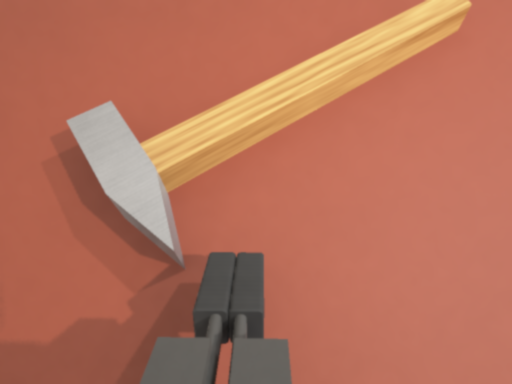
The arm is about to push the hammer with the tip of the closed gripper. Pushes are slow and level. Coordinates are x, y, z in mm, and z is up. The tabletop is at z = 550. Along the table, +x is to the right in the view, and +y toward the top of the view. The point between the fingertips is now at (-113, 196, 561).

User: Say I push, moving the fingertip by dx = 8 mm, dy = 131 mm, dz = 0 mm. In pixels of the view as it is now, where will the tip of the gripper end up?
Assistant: (256, 48)

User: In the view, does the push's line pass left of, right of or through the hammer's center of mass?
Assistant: Right of it

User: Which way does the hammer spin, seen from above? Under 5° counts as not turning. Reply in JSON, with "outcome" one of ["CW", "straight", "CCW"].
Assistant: {"outcome": "CCW"}
